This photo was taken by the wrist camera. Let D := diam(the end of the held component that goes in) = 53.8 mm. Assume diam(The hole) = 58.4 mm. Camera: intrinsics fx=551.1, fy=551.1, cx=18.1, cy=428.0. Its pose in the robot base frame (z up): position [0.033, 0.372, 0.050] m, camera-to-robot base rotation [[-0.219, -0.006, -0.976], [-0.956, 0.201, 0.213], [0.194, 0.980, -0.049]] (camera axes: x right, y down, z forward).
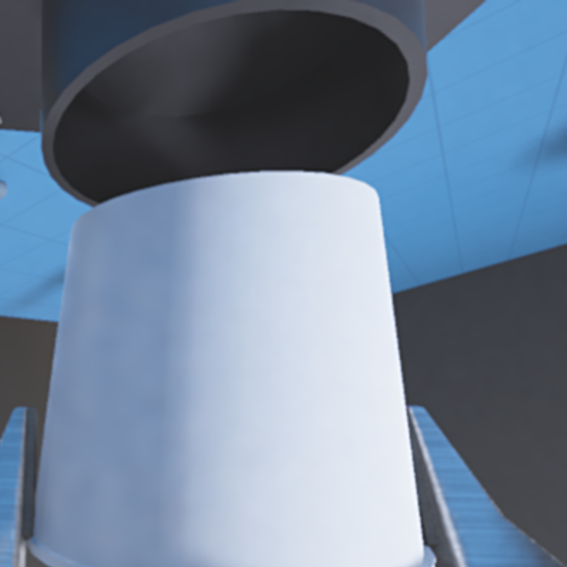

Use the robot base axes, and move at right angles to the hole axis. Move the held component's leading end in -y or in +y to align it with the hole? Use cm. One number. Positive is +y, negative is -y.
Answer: 0.0
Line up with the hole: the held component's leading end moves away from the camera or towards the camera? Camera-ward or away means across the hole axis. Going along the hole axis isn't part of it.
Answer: Towards
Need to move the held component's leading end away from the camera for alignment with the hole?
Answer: No
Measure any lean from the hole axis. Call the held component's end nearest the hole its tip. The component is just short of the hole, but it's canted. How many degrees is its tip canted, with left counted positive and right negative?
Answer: -2°
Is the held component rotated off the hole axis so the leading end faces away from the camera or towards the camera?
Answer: Towards
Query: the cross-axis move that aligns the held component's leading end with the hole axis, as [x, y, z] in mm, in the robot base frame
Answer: [7.2, 0.2, -0.5]
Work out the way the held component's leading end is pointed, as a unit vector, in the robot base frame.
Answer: [0.09, -0.20, -0.97]
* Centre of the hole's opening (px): (213, 142)
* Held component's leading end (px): (211, 224)
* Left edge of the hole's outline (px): (58, 170)
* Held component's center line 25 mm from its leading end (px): (209, 355)
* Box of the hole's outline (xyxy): [52, 9, 409, 216]
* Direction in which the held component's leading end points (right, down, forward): [-0.01, -1.00, -0.09]
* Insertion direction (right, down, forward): [0.01, -1.00, 0.07]
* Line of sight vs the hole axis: 60°
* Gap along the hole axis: 1.2 cm
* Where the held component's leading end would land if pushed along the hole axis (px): (210, 164)
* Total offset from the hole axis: 0.7 cm
